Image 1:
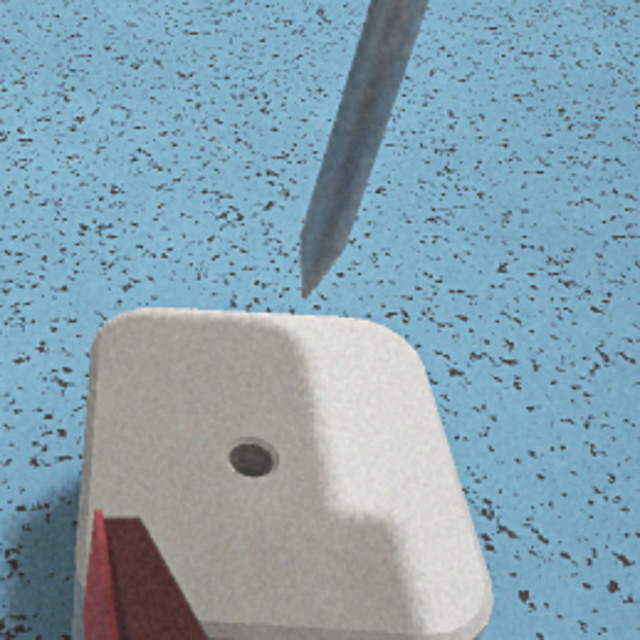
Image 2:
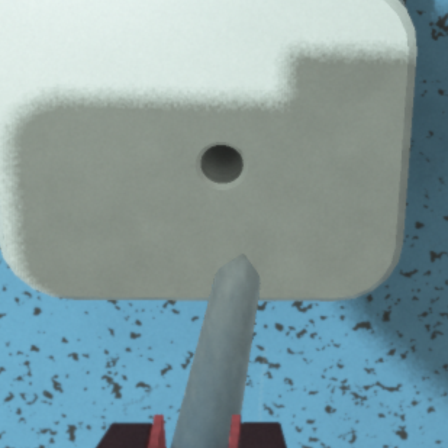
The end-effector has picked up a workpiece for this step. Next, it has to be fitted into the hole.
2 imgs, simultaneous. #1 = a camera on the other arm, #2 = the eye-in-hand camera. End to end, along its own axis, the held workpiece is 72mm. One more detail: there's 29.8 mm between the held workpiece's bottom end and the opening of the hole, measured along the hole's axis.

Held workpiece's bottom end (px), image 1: (304, 296)
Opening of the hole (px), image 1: (251, 456)
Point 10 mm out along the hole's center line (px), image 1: (262, 401)
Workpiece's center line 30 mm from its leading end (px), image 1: (389, 31)
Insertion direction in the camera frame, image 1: [-0.02, 0.78, 0.63]
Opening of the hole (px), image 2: (221, 166)
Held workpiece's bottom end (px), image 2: (242, 256)
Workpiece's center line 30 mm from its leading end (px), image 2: (215, 390)
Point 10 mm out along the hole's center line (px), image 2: (216, 195)
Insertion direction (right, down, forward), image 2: [-0.12, -0.41, 0.91]
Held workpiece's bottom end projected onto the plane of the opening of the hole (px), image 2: (252, 156)
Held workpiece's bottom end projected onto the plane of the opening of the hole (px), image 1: (266, 481)
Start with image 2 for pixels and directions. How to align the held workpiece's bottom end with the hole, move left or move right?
Left
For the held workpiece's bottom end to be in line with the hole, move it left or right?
Left
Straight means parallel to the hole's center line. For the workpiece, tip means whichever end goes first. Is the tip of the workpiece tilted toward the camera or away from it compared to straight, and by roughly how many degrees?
Away from the camera, 5°
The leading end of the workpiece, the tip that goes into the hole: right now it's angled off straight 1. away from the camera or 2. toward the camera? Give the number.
1
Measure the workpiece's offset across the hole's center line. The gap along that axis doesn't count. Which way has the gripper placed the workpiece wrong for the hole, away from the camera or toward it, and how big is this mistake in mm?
Toward the camera, 2.0 mm.
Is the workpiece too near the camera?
Yes
